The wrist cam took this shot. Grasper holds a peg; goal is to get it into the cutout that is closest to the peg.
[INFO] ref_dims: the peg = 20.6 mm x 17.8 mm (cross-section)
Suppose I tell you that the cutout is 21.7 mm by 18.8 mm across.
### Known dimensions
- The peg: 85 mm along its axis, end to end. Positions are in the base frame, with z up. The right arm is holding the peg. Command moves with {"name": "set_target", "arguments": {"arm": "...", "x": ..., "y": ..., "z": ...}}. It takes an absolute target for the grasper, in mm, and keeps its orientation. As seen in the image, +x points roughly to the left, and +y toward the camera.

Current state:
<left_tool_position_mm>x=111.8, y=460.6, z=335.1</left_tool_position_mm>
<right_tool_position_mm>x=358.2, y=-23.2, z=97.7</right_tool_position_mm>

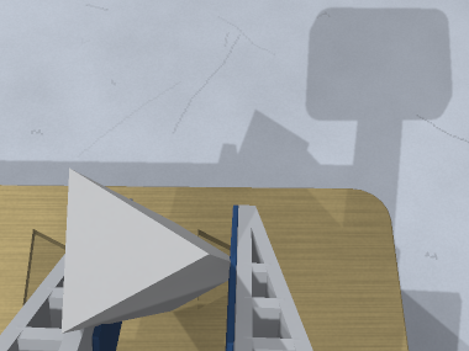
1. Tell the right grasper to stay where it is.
{"name": "set_target", "arguments": {"arm": "right", "x": 358.2, "y": -23.2, "z": 97.7}}
